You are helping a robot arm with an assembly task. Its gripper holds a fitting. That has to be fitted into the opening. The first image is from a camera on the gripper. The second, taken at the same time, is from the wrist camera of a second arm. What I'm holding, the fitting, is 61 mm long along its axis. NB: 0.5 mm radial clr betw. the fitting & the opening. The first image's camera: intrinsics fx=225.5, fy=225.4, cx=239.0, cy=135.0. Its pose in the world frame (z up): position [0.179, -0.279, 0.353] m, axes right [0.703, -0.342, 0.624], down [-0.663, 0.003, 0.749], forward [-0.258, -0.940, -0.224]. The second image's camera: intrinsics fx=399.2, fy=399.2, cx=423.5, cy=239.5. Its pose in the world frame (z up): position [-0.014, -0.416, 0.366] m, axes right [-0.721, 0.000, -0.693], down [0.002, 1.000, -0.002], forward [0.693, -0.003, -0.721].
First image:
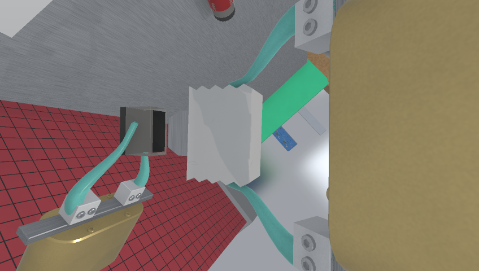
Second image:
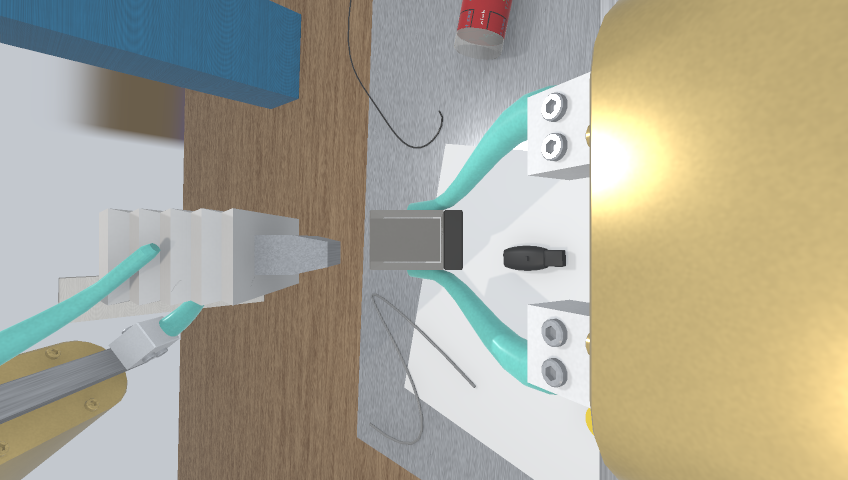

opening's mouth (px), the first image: (159, 131)
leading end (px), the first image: (172, 132)
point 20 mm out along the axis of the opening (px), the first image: (182, 131)
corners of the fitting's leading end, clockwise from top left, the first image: (168, 118), (176, 119), (175, 146), (167, 146)
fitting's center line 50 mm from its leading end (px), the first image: (238, 135)
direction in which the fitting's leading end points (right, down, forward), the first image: [-0.94, -0.04, 0.34]
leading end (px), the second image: (334, 253)
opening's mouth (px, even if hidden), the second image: (377, 239)
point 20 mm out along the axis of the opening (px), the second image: (320, 239)
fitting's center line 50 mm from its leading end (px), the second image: (193, 253)
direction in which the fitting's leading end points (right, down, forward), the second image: [1.00, 0.00, -0.01]
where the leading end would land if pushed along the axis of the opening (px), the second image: (376, 253)
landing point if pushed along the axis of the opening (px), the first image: (154, 132)

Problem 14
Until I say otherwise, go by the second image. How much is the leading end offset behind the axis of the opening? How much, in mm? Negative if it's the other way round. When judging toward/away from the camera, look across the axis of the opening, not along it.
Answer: -0.5

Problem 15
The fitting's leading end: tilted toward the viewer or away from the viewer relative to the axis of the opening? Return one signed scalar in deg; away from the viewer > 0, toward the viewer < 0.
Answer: 1

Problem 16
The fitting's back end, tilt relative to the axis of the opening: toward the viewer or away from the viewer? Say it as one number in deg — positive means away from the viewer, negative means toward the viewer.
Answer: -1

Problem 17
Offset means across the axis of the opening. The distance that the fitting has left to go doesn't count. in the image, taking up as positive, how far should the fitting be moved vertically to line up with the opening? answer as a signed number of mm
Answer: +4.7 mm

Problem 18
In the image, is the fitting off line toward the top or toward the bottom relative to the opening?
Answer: Toward the bottom
